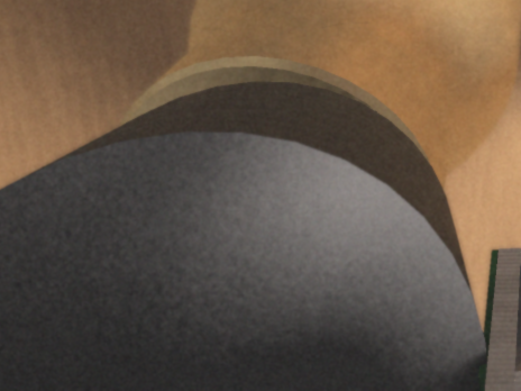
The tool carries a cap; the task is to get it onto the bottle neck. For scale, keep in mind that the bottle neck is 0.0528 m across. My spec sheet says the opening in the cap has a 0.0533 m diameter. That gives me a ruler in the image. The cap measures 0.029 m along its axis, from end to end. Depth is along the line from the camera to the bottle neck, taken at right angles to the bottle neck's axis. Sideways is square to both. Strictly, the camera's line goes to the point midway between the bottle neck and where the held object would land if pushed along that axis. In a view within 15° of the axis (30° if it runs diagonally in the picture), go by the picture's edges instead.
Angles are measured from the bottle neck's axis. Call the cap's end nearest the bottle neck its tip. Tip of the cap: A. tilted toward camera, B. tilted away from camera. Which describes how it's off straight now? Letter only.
B

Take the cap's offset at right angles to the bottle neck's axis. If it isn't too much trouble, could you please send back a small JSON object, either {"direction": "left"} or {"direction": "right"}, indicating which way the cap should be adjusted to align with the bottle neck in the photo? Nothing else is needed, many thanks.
{"direction": "left"}

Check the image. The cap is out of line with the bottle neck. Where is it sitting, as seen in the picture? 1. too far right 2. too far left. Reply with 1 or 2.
1
